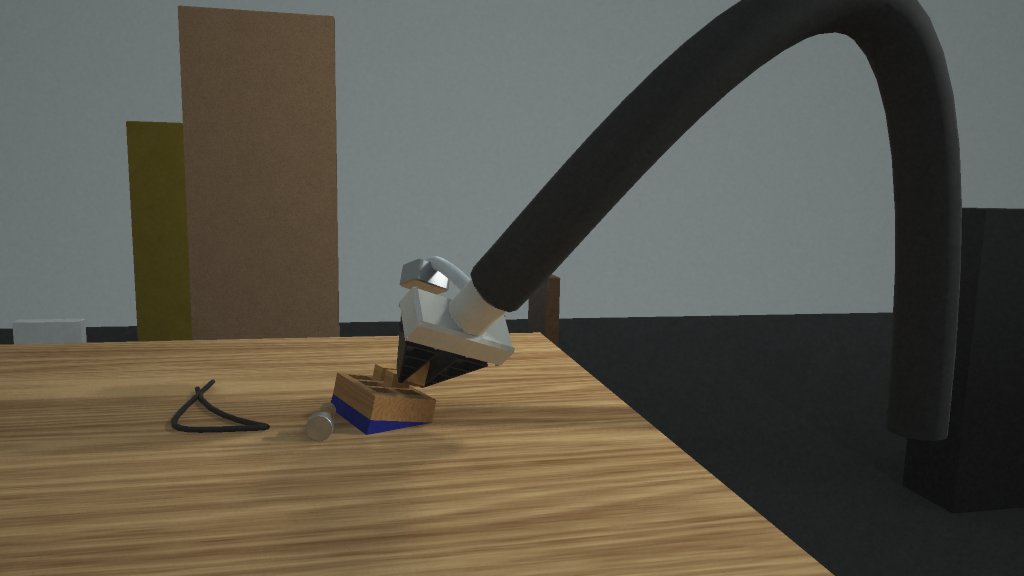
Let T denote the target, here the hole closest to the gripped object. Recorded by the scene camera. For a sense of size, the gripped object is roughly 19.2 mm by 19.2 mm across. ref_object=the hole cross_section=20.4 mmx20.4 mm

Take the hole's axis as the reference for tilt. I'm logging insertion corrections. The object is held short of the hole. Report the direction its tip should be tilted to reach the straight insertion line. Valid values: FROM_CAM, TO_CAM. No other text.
FROM_CAM
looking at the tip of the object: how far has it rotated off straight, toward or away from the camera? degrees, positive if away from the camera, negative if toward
-17.4°
